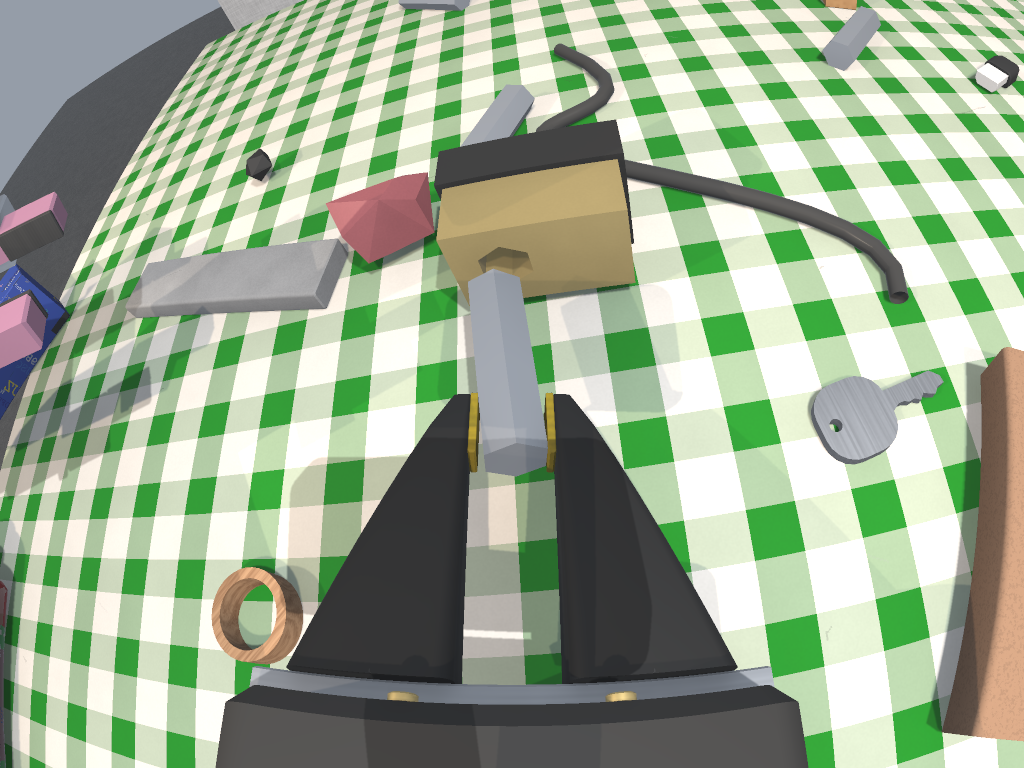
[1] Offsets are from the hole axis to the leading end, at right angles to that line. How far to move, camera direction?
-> 1.7 mm away from the camera.

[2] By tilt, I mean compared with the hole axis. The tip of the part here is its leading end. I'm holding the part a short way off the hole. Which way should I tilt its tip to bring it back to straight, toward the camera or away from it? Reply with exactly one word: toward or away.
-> toward

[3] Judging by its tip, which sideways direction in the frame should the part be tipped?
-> Right

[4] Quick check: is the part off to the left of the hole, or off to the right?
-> It's off to the left.

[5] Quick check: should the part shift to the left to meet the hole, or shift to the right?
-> It should shift to the right.

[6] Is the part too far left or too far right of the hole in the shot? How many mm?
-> Left, 3.4 mm

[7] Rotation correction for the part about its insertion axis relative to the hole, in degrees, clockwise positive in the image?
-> -14

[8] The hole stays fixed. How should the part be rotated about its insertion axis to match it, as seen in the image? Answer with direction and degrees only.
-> counterclockwise 14 degrees
